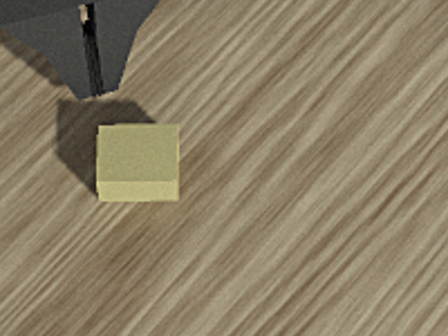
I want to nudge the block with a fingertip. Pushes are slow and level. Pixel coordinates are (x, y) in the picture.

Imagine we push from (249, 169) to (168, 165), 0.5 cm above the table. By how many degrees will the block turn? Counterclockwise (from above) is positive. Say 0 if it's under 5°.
0
